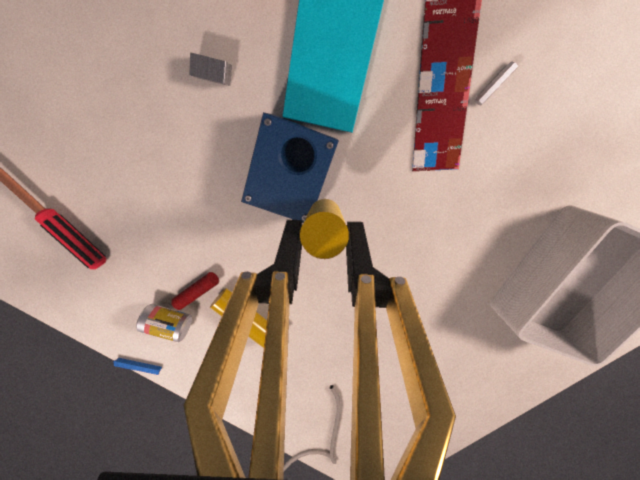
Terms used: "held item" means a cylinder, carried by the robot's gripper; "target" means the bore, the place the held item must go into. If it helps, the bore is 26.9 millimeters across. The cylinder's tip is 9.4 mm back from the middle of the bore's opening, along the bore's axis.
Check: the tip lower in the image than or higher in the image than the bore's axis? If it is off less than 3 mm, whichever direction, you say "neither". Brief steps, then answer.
Tip at (325, 214), bore at (297, 155)
Gap along the axis ≈ 9.4 mm
Pushed straight in, it lands at (325, 211)
Its miss has a component of 55.5 px down in the image
Scale that way ≈ 1.22 px/mm
Offset = 55.5 / 1.22 = 45.5 mm
Final answer: lower
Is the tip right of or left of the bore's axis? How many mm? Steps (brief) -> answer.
Tip at (325, 214), bore at (297, 155)
Gap along the axis ≈ 9.4 mm
Pushed straight in, it lands at (325, 211)
Its miss has a component of 26.9 px right
Scale that way ≈ 1.22 px/mm
Offset = 26.9 / 1.22 = 22.0 mm
Final answer: right, 22.0 mm
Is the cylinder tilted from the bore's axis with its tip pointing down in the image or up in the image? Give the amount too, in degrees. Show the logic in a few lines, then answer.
Tip at (325, 214)
50 mm back along its center line: (324, 225)
If it were straight, that would be at (324, 237)
The difference has a component of 11.7 px up in the image
At about 1.45 px/mm, that's 11.7 / 1.45 = 8.1 mm
Its tail end leans asin(8.1 / 50) = 9° that way, so its tip points down in the image
Final answer: down, 9 degrees
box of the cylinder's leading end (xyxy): [309, 198, 340, 229]
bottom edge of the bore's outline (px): (298, 172)
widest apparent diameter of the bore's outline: 36 px
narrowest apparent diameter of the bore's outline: 34 px
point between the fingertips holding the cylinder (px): (324, 229)
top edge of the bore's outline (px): (296, 137)
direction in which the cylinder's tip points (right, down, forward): [0.02, -0.23, 0.97]
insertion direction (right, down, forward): [0.03, -0.38, 0.92]
